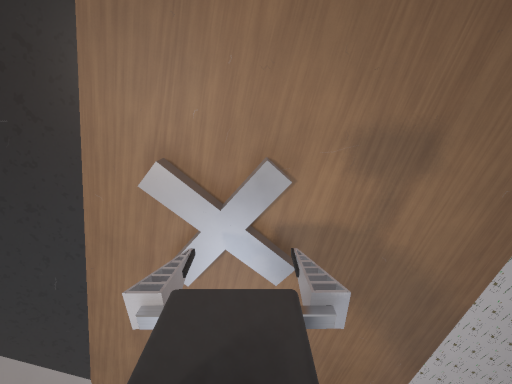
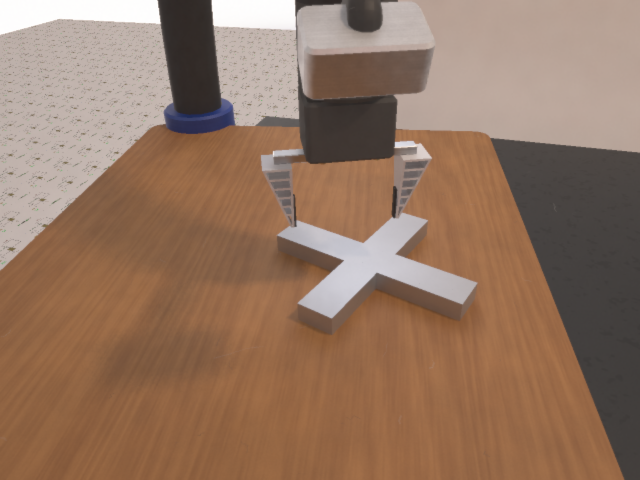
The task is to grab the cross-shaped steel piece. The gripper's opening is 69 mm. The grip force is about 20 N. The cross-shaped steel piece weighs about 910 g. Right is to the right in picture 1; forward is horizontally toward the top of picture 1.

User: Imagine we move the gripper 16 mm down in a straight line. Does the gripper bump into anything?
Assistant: No
